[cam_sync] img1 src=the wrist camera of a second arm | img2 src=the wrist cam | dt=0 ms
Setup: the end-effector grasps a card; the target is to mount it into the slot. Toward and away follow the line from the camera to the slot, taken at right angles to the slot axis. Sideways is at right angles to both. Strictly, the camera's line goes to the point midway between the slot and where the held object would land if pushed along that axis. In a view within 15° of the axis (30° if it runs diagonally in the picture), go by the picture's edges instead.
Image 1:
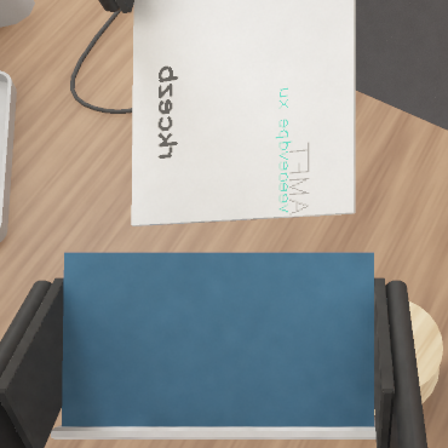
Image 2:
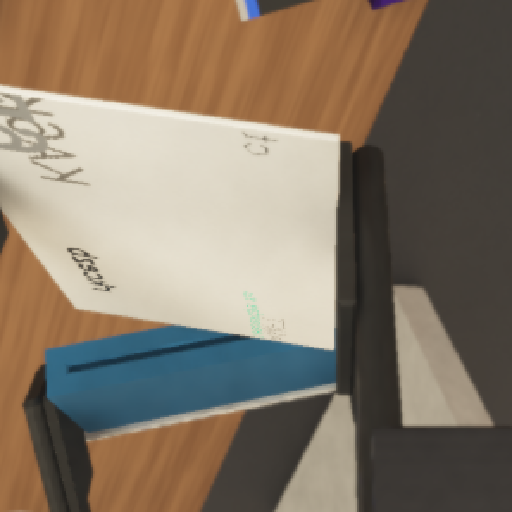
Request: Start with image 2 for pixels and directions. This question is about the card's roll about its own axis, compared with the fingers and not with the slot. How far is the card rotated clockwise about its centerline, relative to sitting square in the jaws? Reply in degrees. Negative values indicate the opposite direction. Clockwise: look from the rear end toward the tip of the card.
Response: 9

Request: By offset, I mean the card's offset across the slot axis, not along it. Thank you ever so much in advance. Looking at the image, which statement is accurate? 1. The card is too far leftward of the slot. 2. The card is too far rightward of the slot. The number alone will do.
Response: 2

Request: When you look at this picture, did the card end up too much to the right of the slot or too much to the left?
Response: right

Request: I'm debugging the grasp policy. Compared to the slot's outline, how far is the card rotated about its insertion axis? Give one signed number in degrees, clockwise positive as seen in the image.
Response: 21°

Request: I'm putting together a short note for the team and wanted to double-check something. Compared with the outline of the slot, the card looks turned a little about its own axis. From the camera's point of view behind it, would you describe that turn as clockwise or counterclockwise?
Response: Clockwise

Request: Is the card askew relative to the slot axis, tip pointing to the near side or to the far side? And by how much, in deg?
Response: 0 deg
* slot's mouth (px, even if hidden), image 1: (223, 254)
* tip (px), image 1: (235, 220)
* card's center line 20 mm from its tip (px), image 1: (236, 128)
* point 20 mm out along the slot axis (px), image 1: (224, 161)
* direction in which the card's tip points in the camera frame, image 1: [0.00, 1.00, -0.03]
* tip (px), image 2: (204, 327)
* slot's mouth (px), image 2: (197, 343)
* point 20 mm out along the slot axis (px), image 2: (184, 313)
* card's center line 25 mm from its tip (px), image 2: (187, 284)
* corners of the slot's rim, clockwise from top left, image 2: (72, 365), (318, 317), (319, 323), (73, 370)
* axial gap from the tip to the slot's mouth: 7.5 mm
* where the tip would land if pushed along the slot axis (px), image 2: (208, 338)
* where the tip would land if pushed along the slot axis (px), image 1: (235, 255)
